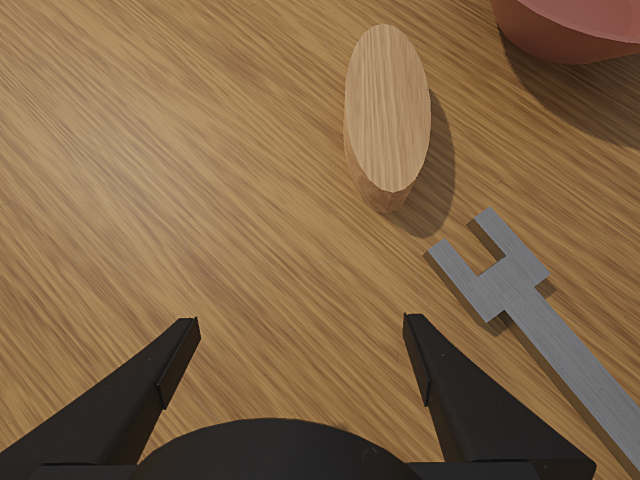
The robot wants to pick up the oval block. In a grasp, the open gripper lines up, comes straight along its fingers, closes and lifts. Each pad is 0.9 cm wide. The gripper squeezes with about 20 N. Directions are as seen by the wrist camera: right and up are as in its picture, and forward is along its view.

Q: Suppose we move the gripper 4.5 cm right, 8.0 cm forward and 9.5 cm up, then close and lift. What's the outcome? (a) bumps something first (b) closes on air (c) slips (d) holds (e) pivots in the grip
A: d

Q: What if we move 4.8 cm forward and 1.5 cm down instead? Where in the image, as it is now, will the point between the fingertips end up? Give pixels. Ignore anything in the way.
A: (306, 333)

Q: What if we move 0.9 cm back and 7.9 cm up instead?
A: (298, 74)

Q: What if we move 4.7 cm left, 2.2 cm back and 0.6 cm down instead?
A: (122, 367)

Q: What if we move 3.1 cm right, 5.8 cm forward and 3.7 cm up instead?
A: (370, 222)

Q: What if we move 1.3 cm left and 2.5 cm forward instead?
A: (272, 310)

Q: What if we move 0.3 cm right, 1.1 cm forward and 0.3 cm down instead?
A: (309, 326)

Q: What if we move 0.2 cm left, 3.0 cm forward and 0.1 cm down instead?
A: (299, 310)
